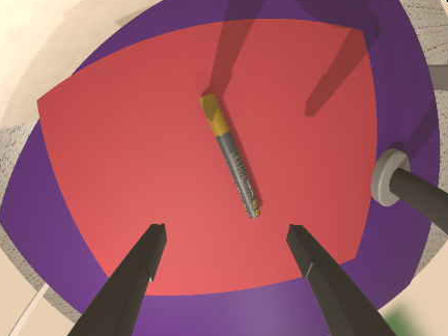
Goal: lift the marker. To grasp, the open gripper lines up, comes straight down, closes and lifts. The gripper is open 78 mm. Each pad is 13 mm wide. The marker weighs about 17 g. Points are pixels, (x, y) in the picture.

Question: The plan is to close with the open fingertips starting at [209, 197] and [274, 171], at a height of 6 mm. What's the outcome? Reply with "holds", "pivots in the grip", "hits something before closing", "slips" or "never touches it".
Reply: holds
